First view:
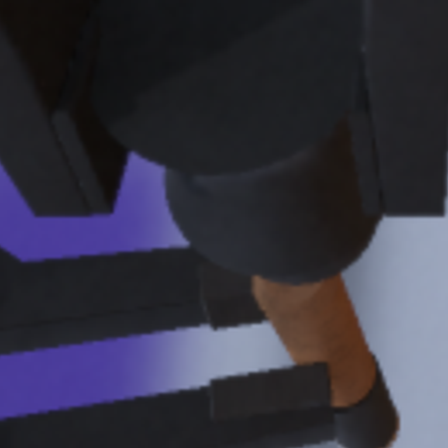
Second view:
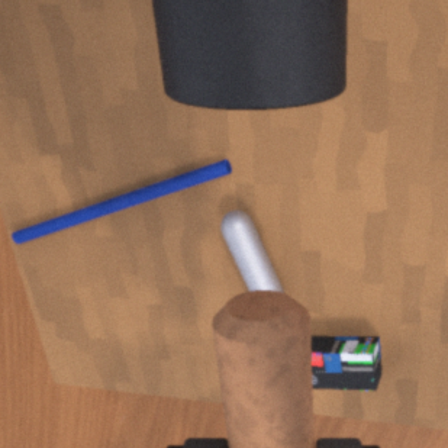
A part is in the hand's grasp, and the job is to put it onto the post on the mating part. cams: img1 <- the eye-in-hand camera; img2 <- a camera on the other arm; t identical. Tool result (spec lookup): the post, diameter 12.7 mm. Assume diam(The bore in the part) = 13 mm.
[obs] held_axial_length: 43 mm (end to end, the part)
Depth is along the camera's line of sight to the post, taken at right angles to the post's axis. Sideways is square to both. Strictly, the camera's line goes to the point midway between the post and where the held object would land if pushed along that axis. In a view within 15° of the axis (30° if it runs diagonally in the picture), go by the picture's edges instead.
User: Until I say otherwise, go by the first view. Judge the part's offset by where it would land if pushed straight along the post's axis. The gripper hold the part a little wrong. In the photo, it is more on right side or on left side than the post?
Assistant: Right side

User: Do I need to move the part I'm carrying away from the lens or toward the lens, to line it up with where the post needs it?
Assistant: I need to move it away from the lens.

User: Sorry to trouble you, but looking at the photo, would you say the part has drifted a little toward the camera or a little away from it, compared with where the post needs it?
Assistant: toward

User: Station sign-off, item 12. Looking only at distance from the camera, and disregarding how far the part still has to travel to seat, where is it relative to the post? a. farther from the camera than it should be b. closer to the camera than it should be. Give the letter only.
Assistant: b
